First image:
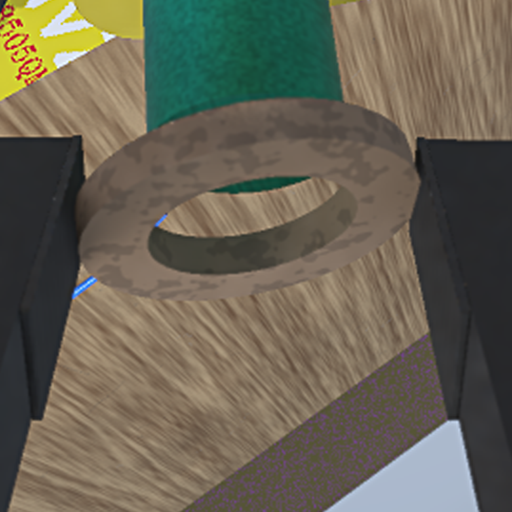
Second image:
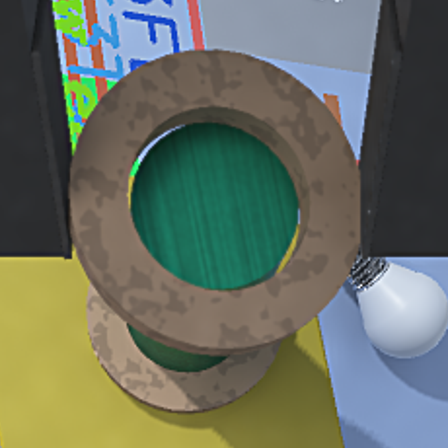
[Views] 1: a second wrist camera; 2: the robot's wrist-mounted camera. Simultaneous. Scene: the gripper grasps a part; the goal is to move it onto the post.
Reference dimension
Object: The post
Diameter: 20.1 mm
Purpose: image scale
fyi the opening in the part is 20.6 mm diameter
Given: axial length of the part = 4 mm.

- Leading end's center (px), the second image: (213, 211)
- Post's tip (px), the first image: (248, 147)
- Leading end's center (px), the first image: (245, 189)
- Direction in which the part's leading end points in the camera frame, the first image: [-0.20, -0.81, 0.55]
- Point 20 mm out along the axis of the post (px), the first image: (266, 344)
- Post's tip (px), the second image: (215, 204)
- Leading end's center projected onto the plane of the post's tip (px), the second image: (210, 221)
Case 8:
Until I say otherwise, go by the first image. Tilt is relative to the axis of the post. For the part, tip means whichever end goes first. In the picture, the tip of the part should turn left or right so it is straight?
right
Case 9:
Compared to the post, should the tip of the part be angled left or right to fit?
Right.
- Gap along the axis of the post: 4 mm
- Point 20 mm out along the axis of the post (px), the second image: (233, 138)
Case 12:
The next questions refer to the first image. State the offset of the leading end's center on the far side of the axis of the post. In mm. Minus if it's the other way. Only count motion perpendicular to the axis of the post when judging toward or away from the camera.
2
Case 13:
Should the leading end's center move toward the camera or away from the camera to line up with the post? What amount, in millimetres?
2 mm toward
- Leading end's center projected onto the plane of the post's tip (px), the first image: (242, 157)
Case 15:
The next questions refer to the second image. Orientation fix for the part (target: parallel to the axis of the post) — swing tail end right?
No
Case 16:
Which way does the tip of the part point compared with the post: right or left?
Left
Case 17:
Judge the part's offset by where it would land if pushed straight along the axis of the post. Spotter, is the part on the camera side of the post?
Yes
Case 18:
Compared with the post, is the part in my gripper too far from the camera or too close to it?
It's too close to the camera.
